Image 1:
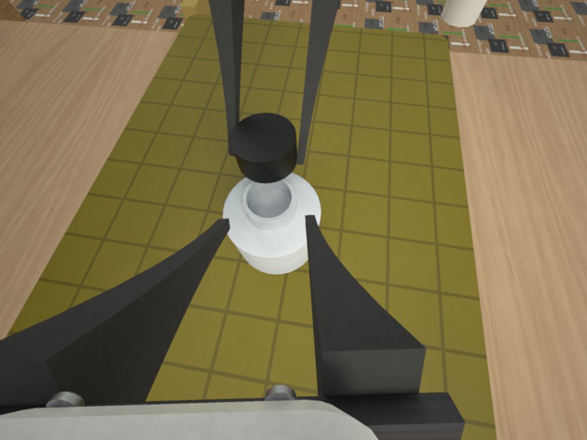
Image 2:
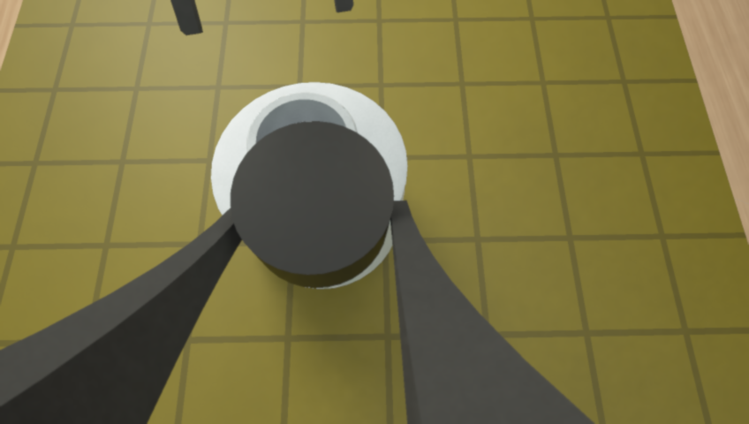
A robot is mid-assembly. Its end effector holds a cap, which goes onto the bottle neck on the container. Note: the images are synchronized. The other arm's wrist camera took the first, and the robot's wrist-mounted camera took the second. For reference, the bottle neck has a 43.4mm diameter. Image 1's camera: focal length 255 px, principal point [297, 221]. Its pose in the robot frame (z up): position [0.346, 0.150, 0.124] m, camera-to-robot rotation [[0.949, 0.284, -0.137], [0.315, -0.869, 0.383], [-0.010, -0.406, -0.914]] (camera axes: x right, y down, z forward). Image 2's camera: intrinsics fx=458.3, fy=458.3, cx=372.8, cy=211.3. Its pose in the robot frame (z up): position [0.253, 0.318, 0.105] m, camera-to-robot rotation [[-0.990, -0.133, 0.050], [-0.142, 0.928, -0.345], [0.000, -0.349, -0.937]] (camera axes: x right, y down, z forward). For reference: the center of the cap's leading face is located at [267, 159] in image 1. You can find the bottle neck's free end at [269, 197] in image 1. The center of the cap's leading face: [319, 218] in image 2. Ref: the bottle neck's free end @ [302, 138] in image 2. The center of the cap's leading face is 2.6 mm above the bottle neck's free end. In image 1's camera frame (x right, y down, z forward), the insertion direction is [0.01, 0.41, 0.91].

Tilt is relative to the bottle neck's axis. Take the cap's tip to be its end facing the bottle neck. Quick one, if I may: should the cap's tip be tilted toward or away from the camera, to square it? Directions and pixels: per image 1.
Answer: Away
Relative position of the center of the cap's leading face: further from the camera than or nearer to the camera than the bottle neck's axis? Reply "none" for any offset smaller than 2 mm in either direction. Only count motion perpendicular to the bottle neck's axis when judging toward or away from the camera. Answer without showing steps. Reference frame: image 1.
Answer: Further
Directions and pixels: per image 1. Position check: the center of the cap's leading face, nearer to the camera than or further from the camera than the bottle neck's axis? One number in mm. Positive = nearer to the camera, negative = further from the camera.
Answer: -34.4
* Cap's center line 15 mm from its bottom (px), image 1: [265, 146]
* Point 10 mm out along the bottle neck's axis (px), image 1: [267, 190]
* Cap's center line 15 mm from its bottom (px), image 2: [315, 205]
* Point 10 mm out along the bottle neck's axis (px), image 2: [297, 124]
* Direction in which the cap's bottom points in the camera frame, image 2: [-0.04, 0.31, 0.95]
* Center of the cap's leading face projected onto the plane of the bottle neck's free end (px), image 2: [319, 221]
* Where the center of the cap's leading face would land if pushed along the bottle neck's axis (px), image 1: [268, 161]
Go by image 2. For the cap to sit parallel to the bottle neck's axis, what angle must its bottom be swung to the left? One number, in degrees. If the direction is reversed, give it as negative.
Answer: -1
